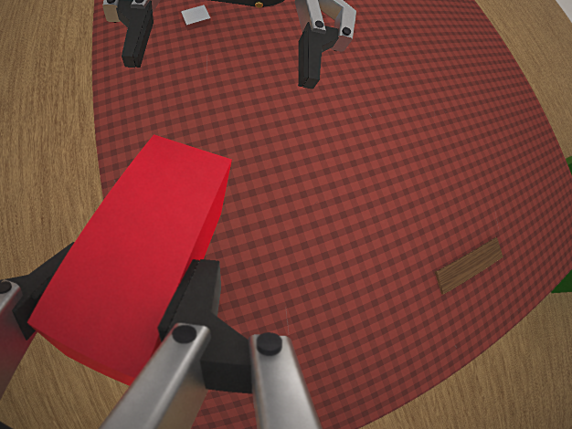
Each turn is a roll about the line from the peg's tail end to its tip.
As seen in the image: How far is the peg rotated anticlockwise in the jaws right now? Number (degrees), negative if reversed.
-14
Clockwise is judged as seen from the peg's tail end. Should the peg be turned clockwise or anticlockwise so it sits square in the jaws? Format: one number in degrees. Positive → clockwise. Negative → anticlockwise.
-14
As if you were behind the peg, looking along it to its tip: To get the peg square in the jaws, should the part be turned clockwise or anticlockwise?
Anticlockwise
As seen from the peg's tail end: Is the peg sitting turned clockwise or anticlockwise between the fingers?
Clockwise
